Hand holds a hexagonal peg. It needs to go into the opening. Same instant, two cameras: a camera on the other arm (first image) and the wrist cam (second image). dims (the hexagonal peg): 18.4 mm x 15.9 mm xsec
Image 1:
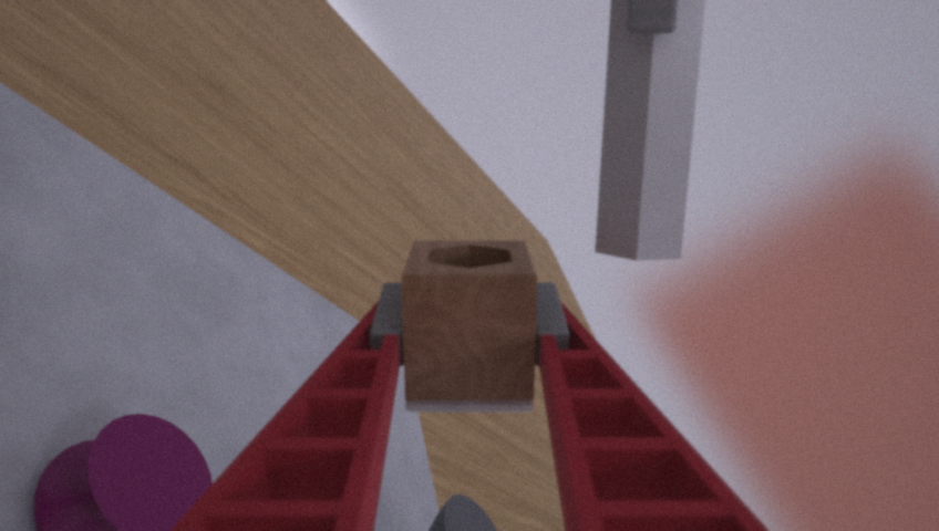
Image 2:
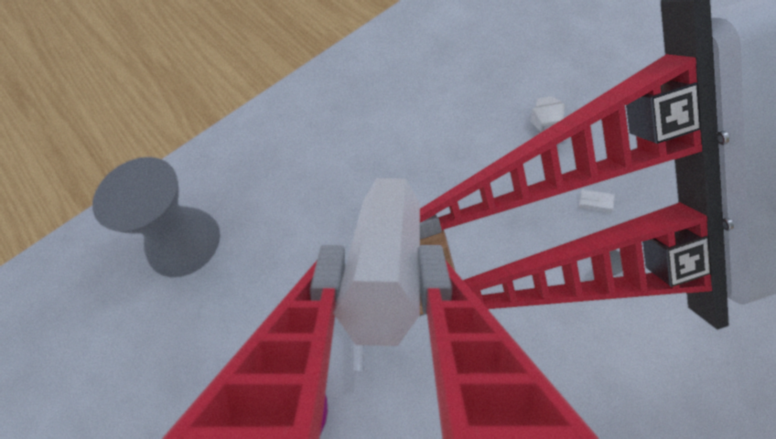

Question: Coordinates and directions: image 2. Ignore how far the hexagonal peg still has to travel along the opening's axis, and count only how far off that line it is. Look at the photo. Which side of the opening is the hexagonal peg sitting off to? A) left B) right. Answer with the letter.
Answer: A
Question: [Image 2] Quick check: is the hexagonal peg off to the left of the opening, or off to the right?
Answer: It's off to the left.
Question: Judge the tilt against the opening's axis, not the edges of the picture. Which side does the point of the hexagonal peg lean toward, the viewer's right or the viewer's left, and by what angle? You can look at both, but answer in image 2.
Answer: The viewer's right, 2°
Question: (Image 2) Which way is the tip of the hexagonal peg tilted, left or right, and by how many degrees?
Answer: Right, 2 degrees
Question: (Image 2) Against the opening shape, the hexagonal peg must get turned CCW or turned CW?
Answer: CCW
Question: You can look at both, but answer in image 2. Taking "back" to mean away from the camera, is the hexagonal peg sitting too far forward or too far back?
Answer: too far forward
